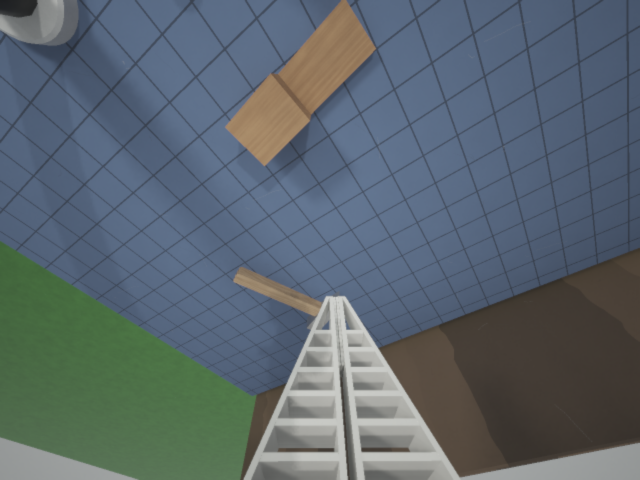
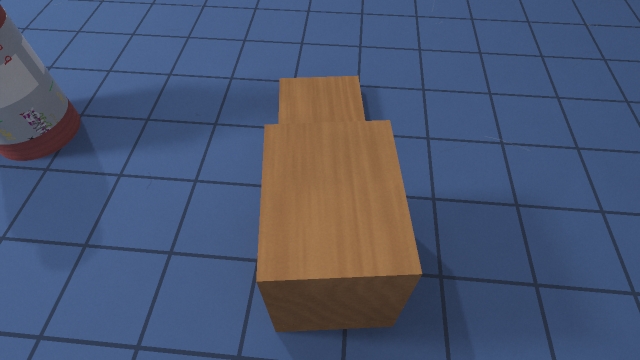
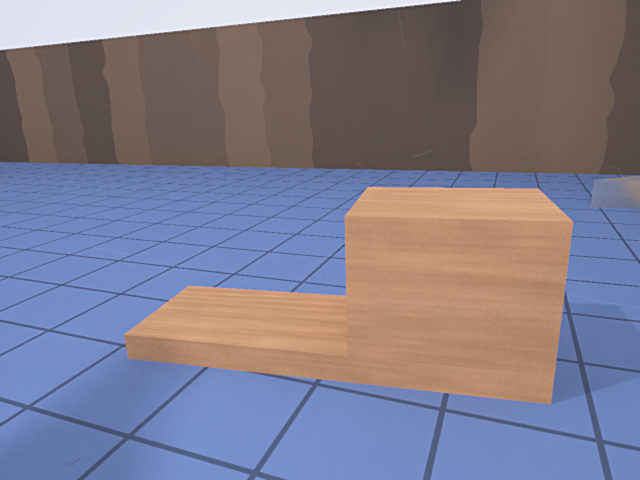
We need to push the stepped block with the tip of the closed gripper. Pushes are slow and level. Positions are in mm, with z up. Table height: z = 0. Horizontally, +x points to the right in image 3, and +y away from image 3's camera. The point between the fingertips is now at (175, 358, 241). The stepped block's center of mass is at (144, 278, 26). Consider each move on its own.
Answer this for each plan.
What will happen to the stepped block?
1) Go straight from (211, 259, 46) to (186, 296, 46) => It slides, and turns counterclockwise by about 20° (seen from above).
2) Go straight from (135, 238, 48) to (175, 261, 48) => It slides, and turns counterclockwise by about 15° (seen from above).
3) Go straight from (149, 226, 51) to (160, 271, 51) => It slides, and turns counterclockwise by about 15° (seen from above).
